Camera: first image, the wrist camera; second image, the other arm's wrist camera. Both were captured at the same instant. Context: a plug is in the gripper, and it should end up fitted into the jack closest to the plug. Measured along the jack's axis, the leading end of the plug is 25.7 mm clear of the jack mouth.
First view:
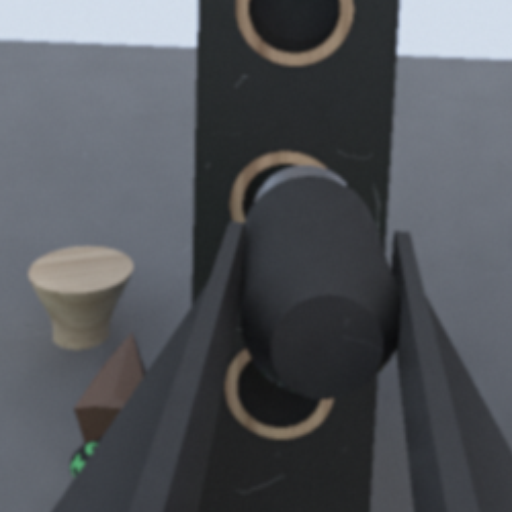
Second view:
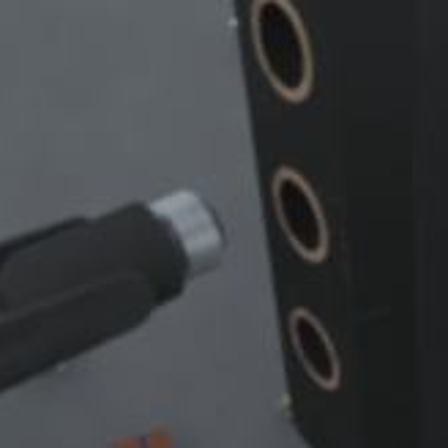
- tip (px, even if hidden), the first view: (303, 208)
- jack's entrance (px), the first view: (286, 205)
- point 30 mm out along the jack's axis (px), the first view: (277, 269)
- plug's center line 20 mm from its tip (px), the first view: (311, 254)
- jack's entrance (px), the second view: (299, 215)
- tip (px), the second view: (209, 225)
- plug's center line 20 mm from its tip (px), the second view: (131, 261)
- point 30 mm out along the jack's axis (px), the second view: (191, 260)
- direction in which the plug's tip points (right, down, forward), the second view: [0.77, -0.43, 0.47]
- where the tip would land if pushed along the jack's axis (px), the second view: (304, 186)
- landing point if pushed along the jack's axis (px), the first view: (307, 162)
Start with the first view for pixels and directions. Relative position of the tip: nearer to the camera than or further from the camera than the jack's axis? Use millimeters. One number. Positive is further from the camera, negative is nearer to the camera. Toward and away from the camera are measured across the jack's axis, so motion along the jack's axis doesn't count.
-10
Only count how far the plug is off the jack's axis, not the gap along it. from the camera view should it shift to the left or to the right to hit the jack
to the left
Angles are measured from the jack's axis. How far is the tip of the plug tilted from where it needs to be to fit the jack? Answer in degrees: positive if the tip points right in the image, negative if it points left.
-6°
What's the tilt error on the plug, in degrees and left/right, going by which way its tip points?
6° left
